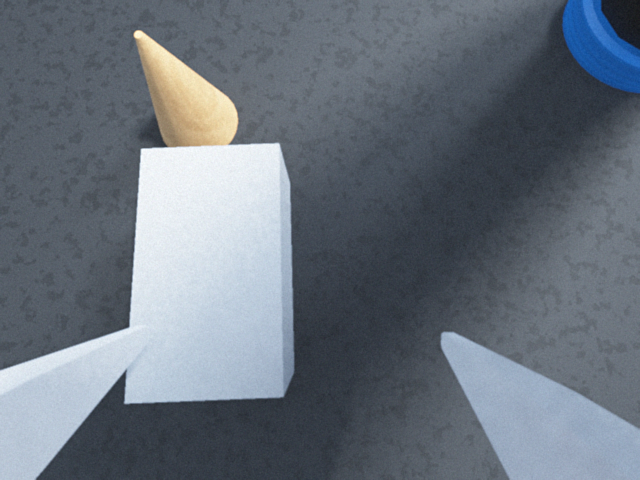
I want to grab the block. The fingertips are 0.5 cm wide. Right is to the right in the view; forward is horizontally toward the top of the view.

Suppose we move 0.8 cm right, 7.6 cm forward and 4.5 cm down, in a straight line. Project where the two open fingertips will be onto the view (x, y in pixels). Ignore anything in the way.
(221, 179) and (417, 182)

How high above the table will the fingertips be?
1.8 cm

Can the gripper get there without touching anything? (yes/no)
no

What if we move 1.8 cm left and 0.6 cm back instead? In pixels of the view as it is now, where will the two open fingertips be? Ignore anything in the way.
(99, 347) and (392, 354)

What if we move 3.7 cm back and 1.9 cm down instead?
(165, 423) and (430, 429)

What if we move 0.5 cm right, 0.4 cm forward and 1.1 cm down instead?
(176, 320) and (442, 326)

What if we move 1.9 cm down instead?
(173, 328) and (425, 333)

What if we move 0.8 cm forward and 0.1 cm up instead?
(149, 311) and (441, 317)

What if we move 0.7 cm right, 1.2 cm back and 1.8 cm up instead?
(138, 376) and (488, 385)

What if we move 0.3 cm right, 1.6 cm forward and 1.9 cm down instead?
(181, 290) and (429, 295)
